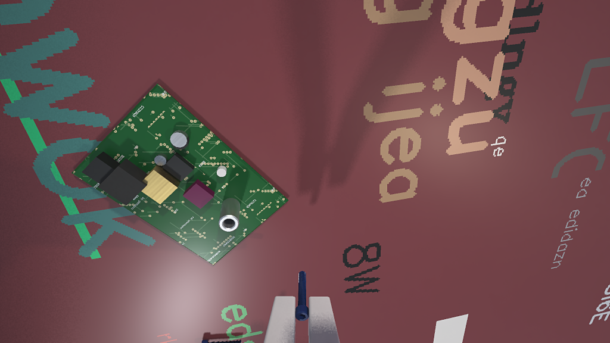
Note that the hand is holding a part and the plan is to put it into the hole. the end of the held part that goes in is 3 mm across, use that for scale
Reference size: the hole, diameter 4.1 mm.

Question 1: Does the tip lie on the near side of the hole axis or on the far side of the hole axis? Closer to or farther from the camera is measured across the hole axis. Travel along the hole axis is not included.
Far side

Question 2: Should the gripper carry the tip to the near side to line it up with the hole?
Yes

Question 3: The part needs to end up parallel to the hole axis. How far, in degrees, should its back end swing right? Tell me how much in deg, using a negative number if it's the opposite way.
10

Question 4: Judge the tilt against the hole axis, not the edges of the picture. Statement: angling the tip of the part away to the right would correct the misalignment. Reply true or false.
false

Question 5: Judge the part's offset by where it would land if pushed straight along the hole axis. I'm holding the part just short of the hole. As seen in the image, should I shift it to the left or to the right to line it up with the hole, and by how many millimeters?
To the left, 26 mm

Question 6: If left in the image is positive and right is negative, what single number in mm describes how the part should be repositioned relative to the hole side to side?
+26 mm
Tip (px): [302, 273]
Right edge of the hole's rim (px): [234, 223]
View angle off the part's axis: 45 degrees
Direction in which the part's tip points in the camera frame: [0.00, -0.40, 0.92]
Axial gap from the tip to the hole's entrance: 4 mm
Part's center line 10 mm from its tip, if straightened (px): [306, 293]
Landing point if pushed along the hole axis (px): [300, 265]
